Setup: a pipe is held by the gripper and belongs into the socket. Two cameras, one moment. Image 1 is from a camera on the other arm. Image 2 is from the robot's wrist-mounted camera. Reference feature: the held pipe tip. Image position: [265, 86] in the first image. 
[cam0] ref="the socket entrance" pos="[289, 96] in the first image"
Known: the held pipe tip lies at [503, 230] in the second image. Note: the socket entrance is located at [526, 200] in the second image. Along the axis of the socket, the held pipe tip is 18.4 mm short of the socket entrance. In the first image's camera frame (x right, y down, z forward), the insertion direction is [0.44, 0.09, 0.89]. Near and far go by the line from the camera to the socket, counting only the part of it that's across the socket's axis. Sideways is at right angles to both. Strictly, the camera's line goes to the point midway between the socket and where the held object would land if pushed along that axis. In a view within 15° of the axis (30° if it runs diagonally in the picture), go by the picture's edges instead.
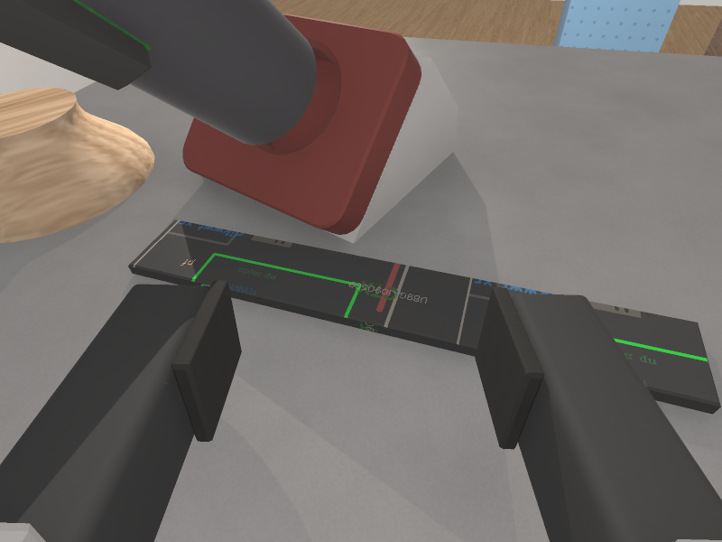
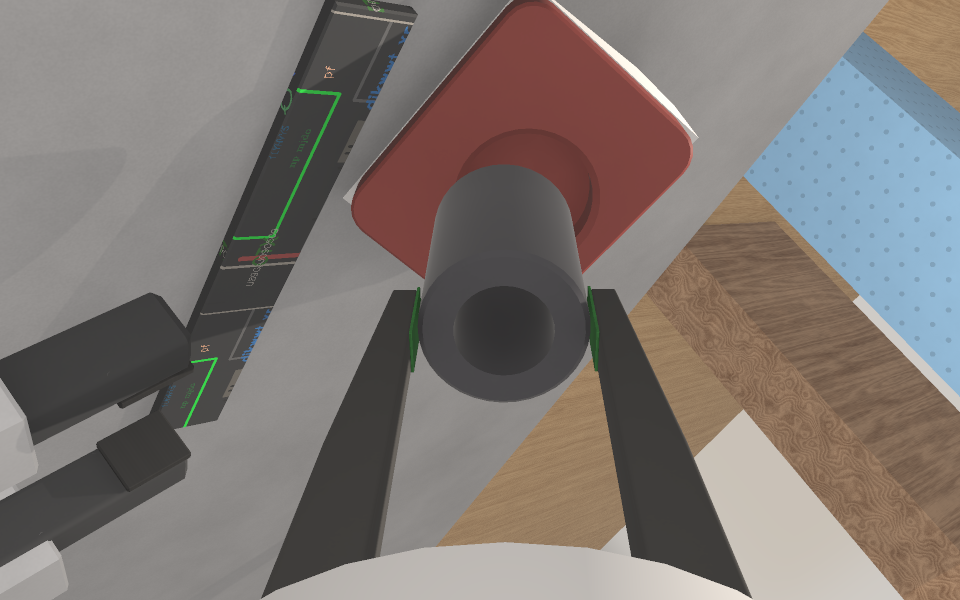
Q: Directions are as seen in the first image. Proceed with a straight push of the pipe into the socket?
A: Not yet. Move the pipe 2.1 mm up in the image and 7.2 mm farther from the camera. Then push it straight in.
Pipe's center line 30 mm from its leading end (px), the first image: [190, 30]
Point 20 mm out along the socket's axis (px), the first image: [252, 67]
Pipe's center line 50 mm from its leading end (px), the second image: [503, 313]
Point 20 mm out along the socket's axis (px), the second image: [529, 225]
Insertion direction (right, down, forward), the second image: [0.00, -0.44, 0.90]
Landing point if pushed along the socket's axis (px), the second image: [502, 207]
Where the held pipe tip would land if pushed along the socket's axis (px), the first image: [298, 110]
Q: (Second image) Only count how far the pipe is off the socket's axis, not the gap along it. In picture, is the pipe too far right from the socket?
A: No
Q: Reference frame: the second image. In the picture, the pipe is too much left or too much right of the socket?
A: Too much left
